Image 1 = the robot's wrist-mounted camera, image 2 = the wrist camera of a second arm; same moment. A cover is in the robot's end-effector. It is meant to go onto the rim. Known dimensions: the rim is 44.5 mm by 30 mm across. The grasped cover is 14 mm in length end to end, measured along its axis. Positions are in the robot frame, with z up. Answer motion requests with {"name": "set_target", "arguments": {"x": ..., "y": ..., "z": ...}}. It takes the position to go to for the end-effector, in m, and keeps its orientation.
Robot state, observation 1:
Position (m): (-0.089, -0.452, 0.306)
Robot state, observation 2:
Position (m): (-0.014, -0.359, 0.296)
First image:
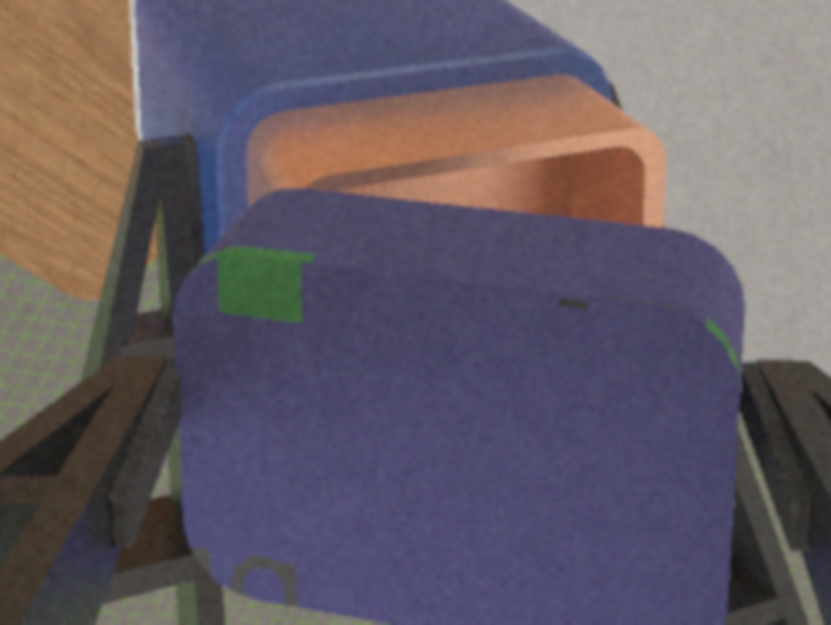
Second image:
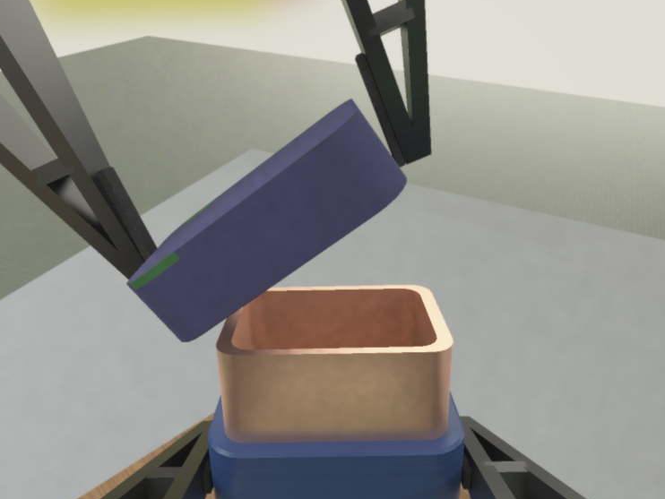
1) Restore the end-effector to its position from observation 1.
{"name": "set_target", "arguments": {"x": -0.089, "y": -0.452, "z": 0.306}}
